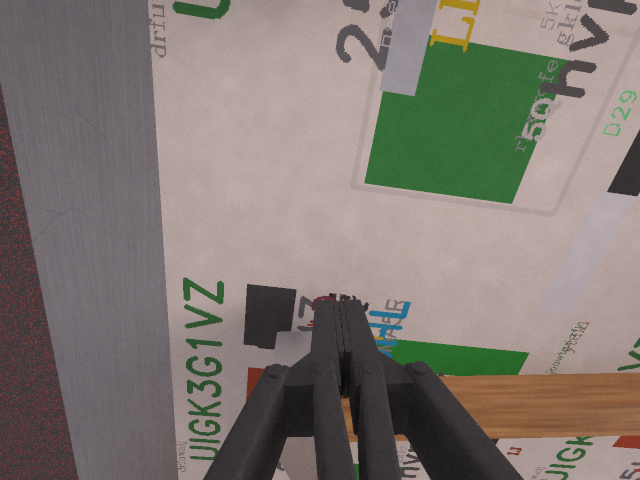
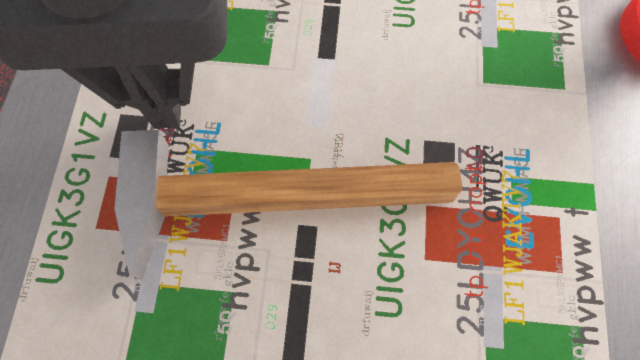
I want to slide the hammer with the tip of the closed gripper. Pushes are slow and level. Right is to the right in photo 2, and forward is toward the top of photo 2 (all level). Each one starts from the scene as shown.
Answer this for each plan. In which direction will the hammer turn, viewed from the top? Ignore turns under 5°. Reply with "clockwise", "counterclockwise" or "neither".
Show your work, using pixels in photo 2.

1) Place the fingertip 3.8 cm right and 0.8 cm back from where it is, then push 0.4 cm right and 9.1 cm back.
Center of mass: (162, 190)
Path: (216, 123) to (214, 240)
Looking along the push, its line passes 3.9 cm left of the center of mass.
Pushing on the left turns it clockwise.
Answer: clockwise

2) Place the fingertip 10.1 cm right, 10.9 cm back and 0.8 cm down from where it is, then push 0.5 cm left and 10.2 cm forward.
Center of mass: (162, 190)
Path: (299, 257) to (294, 127)
Looking along the push, its line passes 9.8 cm right of the center of mass.
Pushing on the right turns it counterclockwise.
Answer: counterclockwise
